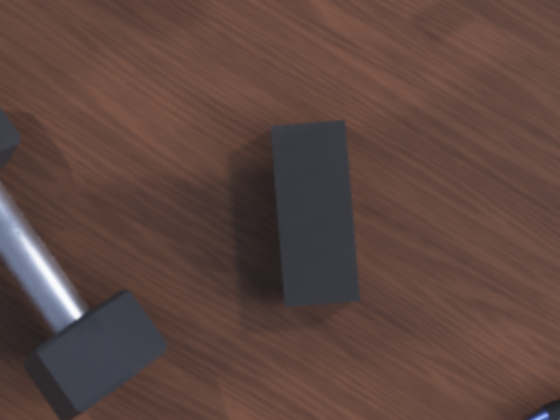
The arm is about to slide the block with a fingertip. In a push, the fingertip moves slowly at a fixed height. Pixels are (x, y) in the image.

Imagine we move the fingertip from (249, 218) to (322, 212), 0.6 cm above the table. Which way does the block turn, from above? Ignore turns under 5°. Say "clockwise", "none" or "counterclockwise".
none
